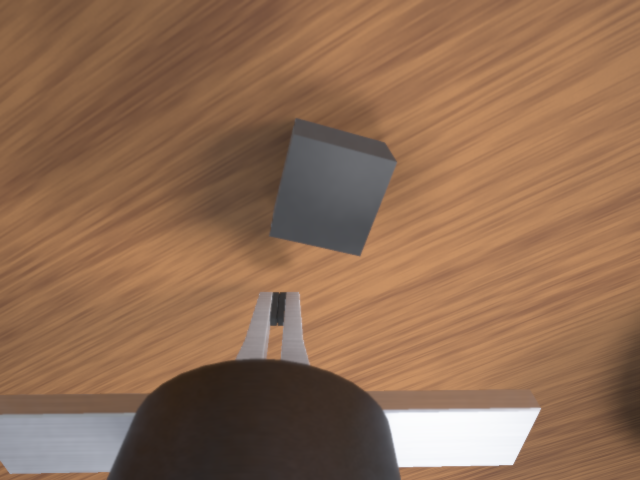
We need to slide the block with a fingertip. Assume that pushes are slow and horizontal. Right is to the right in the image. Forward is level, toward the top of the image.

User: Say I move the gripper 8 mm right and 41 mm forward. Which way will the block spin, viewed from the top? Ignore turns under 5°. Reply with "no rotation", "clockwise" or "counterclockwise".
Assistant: clockwise

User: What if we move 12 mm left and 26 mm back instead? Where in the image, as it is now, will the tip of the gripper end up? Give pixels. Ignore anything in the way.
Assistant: (254, 346)
